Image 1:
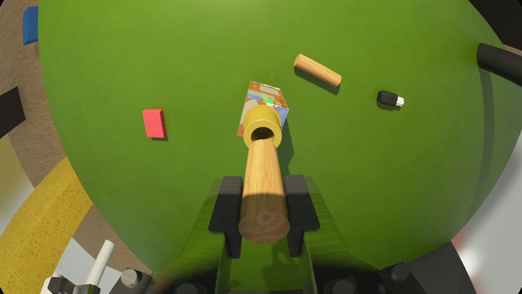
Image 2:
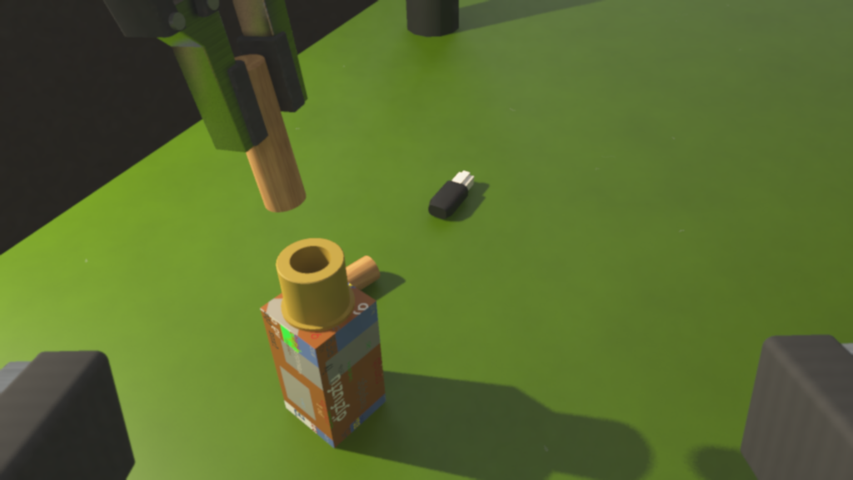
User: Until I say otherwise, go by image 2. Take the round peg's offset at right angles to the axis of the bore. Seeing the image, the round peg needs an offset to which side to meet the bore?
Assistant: The right
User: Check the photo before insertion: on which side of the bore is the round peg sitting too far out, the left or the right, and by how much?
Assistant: The left, 5.2 mm
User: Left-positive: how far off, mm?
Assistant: 5.2 mm
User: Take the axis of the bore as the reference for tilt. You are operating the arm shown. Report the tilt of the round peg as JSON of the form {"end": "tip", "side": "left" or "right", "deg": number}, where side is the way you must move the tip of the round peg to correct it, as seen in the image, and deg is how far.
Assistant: {"end": "tip", "side": "left", "deg": 6.2}
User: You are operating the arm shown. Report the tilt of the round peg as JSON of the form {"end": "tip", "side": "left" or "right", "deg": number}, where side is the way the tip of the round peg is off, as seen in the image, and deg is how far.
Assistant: {"end": "tip", "side": "right", "deg": 6.2}
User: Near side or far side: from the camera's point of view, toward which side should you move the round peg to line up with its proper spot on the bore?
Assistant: Near side
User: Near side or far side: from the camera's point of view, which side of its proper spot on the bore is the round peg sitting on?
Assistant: Far side
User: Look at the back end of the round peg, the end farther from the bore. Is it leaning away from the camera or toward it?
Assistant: Away
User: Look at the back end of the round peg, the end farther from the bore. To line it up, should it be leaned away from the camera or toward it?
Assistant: Toward it
